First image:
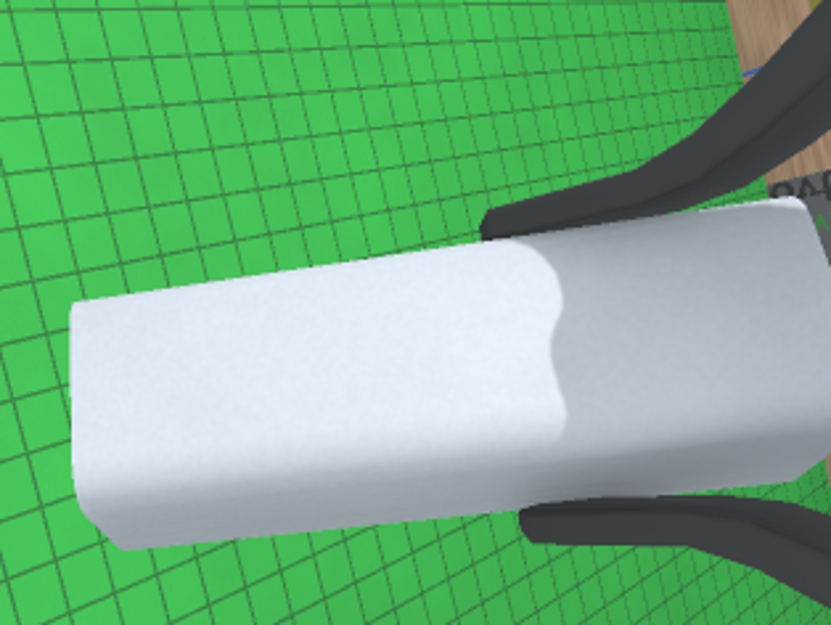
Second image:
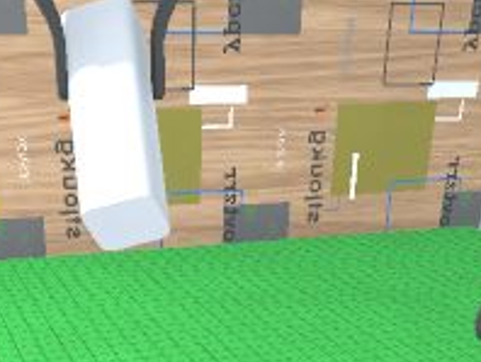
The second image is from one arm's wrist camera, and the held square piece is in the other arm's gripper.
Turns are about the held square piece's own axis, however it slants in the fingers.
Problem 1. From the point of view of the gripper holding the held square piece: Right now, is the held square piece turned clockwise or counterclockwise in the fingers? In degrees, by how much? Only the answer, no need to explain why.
22° clockwise
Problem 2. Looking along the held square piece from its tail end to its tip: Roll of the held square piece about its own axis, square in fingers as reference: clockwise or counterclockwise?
clockwise
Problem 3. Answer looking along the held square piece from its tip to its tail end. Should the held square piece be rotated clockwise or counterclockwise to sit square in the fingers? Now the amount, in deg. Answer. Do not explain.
22° clockwise
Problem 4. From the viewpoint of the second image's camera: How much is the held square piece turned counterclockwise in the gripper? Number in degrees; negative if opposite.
22
